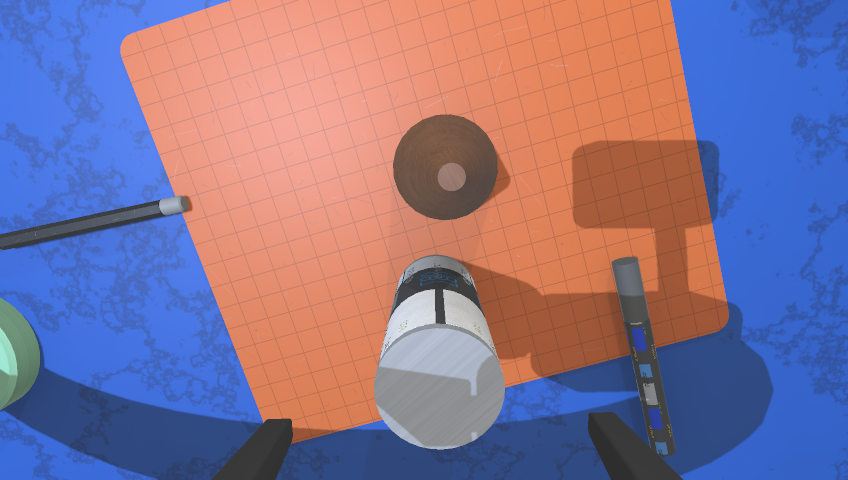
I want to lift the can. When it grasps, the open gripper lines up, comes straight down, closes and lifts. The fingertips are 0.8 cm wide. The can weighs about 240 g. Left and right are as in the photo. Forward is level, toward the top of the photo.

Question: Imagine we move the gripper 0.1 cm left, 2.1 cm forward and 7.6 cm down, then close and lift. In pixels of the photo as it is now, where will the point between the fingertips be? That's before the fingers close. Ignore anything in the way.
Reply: (435, 286)

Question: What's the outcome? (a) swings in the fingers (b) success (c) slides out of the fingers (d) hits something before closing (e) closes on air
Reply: e
